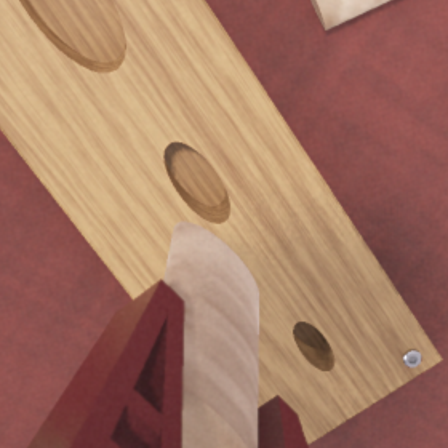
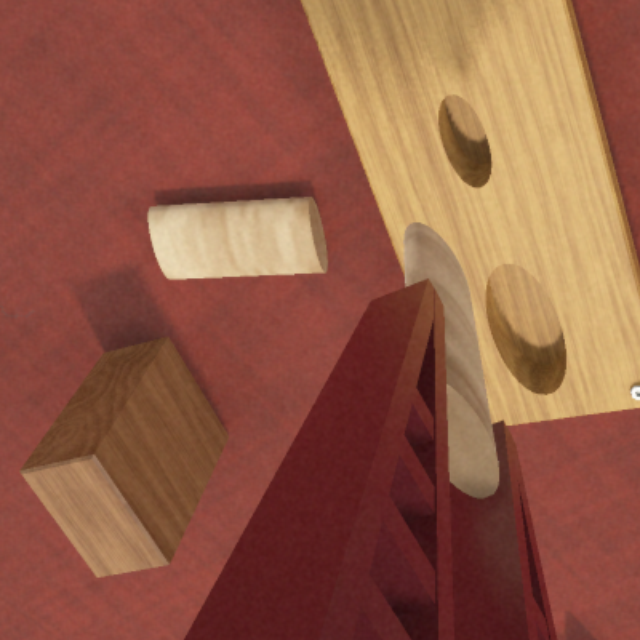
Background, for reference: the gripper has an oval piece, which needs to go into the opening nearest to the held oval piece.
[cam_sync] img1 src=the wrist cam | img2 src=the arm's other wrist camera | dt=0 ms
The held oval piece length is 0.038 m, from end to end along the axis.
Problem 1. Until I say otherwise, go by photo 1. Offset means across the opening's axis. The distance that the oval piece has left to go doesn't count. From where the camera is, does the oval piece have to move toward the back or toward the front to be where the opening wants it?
back

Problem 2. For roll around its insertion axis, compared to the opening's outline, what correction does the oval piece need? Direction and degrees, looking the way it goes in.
Clockwise 7°

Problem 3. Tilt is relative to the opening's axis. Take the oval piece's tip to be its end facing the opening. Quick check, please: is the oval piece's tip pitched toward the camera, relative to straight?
Yes

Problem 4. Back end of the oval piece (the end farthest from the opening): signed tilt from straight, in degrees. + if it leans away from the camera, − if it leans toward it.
5°

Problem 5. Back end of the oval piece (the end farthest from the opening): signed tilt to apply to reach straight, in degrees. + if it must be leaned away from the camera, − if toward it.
-5°

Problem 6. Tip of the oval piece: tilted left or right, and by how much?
Right by 11°

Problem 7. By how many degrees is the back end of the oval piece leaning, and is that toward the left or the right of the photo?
11°, toward the left.
